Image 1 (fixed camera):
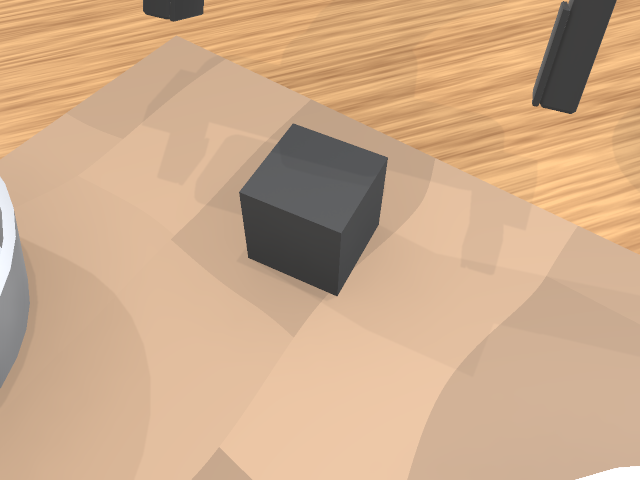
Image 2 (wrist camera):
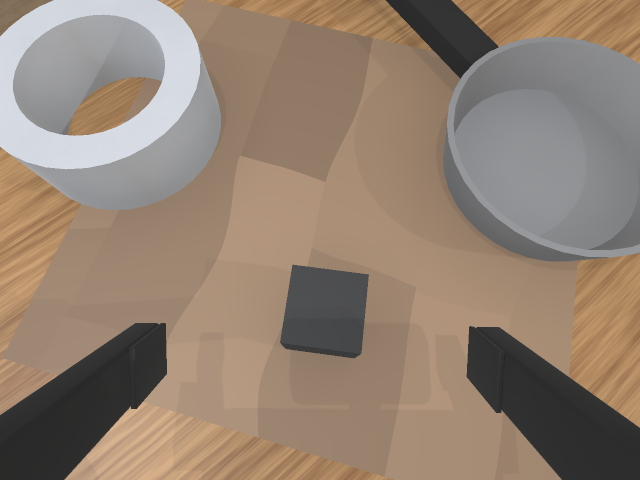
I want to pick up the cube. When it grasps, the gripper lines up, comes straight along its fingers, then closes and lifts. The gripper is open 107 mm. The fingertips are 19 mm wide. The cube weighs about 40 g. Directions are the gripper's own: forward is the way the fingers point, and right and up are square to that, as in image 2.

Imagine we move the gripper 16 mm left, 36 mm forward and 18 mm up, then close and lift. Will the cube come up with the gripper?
No.

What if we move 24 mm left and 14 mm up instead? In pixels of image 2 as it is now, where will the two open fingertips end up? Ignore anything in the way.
(98, 307) and (401, 311)

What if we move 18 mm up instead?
(165, 298) and (469, 301)

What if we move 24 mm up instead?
(165, 280) and (470, 284)

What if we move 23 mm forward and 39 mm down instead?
(189, 418) and (443, 421)
